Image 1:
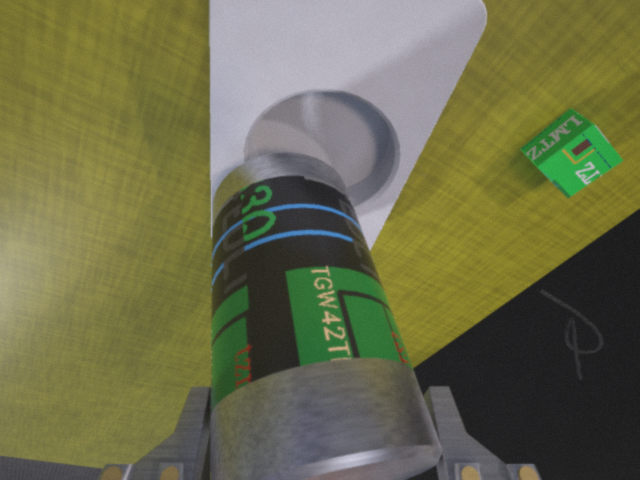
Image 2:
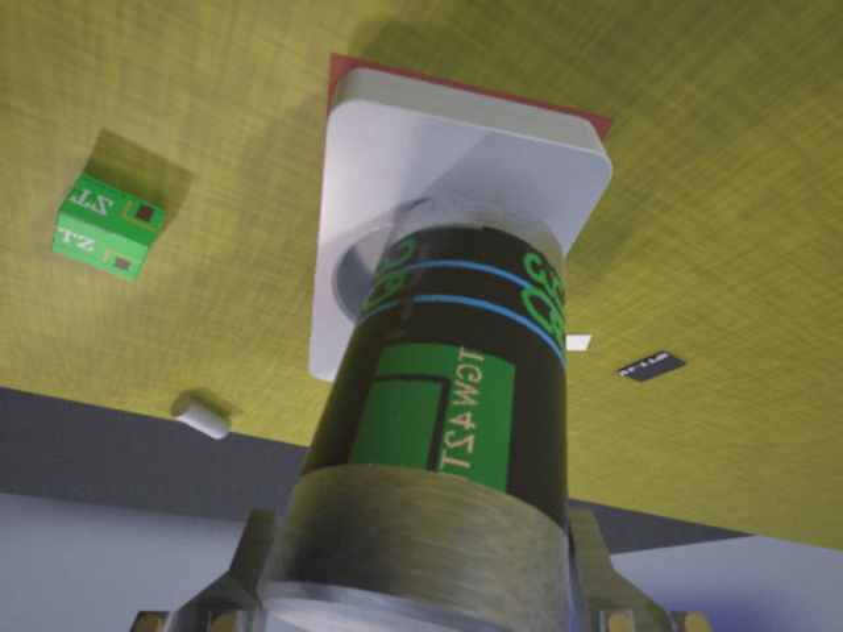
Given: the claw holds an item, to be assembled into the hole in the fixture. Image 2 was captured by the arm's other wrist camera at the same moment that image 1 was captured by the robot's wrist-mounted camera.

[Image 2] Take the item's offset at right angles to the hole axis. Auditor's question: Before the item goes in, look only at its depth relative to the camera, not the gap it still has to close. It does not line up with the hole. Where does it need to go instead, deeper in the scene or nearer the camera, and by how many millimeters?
Deeper in the scene, 18 mm
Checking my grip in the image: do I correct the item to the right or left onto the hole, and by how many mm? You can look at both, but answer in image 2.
Left, 20 mm
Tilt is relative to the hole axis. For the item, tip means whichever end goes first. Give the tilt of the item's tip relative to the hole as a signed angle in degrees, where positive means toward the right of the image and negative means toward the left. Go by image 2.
+11°
